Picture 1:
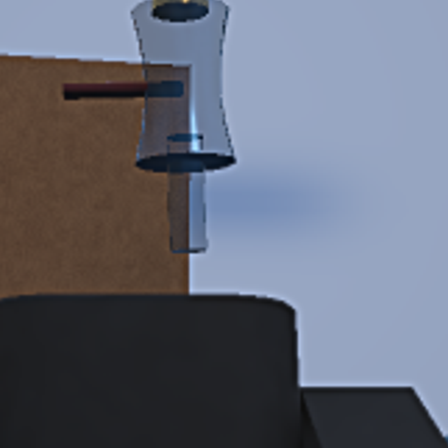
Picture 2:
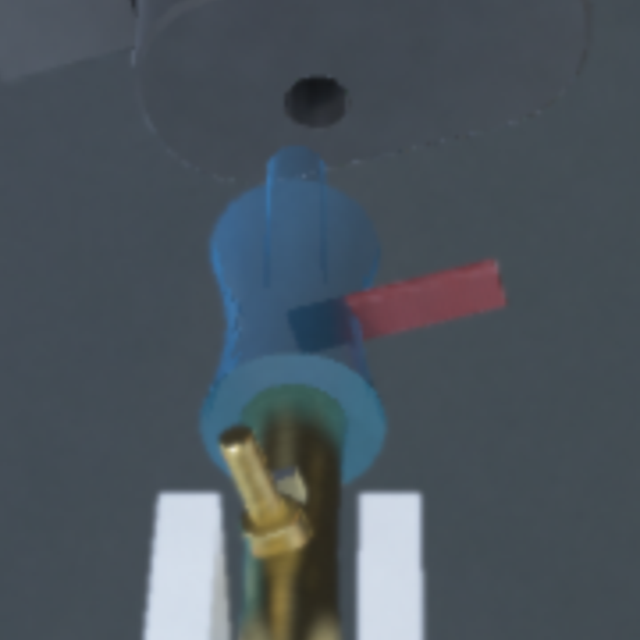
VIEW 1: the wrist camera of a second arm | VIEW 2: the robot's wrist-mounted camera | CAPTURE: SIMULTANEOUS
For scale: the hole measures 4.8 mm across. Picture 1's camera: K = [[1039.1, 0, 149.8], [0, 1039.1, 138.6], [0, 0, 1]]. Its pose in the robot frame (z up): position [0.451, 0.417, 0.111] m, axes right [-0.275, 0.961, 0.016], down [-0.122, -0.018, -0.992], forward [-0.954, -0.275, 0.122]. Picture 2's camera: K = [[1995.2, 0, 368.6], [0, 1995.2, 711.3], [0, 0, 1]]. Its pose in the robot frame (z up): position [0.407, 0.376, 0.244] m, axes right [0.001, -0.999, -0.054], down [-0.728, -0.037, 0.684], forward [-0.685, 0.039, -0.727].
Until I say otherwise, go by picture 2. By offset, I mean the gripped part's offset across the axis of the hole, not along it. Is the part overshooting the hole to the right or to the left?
left
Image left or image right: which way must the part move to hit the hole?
Image right
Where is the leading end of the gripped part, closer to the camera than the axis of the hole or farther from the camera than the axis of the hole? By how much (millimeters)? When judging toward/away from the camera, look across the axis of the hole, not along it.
0.0 mm
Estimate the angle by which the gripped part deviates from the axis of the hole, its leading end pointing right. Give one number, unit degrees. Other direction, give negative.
1
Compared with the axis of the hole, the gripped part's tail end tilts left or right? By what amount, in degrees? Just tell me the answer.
1° left
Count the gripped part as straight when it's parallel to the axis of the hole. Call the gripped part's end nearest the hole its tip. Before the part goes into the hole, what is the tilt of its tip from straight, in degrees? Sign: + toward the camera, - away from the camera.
-8°
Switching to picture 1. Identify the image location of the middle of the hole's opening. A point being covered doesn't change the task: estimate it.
(175, 314)
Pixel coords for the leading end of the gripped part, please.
(188, 251)
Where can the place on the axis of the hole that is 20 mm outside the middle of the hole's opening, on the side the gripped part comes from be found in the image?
(174, 144)
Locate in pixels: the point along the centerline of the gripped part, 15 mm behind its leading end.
(184, 121)
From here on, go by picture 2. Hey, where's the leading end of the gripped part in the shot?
(296, 169)
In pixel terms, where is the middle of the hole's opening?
(317, 104)
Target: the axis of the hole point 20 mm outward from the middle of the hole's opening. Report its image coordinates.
(321, 297)
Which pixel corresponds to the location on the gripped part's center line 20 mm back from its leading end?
(294, 343)
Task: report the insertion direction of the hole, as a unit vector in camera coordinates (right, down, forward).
[-0.03, -0.83, 0.55]
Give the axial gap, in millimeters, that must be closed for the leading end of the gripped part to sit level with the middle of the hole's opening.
7.1 mm
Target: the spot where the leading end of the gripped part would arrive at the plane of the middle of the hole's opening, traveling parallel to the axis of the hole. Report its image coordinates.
(295, 104)
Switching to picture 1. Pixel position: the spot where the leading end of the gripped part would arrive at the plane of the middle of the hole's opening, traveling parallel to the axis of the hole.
(189, 314)
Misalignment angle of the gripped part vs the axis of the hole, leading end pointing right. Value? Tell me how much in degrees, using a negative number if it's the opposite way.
1
